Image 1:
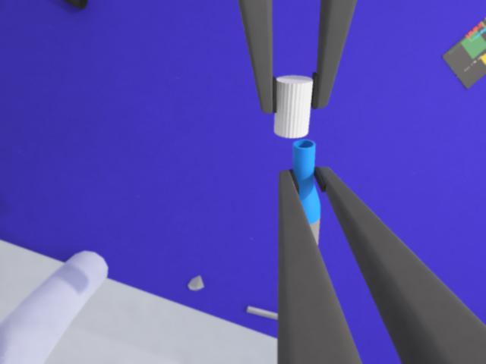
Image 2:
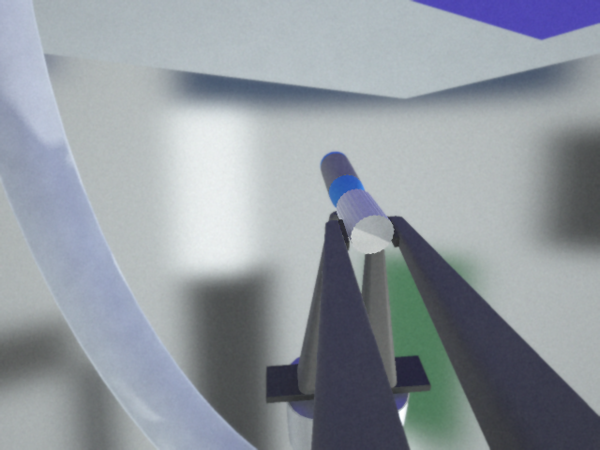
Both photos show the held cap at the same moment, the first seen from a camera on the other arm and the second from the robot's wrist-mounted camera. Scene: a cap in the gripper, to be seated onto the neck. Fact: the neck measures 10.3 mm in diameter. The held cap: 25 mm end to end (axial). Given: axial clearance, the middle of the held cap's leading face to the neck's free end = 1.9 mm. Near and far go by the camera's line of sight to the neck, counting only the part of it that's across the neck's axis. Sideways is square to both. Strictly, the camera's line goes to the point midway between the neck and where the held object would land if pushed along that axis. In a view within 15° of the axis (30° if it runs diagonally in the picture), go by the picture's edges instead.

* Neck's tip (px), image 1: (304, 143)
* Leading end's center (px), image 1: (290, 131)
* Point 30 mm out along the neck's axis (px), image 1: (306, 77)
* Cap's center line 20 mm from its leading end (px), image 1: (293, 90)
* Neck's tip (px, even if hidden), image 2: (362, 227)
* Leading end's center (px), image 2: (355, 206)
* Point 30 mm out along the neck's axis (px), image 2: (379, 265)
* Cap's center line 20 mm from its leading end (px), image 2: (368, 228)
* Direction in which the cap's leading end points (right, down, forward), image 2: [-0.13, -0.46, 0.88]
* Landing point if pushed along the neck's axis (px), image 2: (354, 204)
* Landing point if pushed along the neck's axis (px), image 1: (290, 135)
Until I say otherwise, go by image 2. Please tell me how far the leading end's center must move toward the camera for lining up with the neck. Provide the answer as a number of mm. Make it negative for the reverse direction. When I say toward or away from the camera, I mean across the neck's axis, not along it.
-12.1
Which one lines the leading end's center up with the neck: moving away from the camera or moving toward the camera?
Away
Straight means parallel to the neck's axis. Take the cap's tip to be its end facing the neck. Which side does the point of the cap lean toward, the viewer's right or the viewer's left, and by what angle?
The viewer's left, 4°
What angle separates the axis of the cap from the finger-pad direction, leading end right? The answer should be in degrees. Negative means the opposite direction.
-4
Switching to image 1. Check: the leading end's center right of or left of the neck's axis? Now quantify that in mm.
Left, 6.4 mm
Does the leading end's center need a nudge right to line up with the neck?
Yes
